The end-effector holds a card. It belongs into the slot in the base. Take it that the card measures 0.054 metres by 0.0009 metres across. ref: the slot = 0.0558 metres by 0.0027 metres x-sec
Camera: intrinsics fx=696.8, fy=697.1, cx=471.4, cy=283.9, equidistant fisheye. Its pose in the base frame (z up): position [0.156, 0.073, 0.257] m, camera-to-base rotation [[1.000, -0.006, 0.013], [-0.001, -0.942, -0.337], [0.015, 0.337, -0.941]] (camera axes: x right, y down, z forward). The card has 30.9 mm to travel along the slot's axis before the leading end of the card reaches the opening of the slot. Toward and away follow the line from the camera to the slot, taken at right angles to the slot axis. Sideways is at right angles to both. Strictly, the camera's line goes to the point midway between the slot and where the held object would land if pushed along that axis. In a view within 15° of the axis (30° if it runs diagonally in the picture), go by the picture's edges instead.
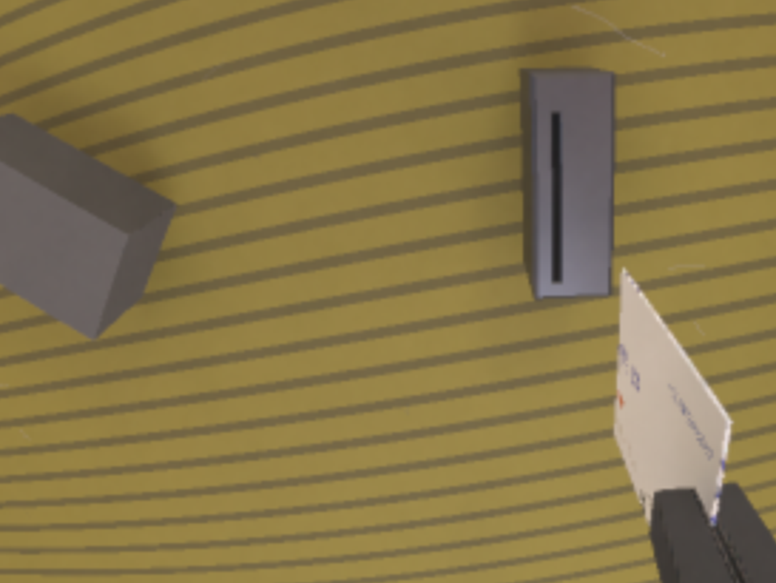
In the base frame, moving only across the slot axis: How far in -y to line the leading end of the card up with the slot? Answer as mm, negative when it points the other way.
-40
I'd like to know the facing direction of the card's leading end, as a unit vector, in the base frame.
[0.00, -0.01, -1.00]
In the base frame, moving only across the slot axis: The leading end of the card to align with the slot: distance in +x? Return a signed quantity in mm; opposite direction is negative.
-17
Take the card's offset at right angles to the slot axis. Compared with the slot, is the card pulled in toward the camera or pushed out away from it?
Pushed out
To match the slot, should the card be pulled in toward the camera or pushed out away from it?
Pulled in
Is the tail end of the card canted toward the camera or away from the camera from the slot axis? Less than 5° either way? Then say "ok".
ok
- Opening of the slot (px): (556,200)
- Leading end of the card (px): (619,355)
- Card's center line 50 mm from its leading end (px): (663,444)
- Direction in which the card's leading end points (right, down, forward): [-0.02, -0.33, 0.94]
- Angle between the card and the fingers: 1°
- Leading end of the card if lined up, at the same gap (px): (571,225)
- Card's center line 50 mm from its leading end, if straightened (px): (662,446)
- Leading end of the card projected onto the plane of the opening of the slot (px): (600,316)
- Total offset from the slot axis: 43 mm
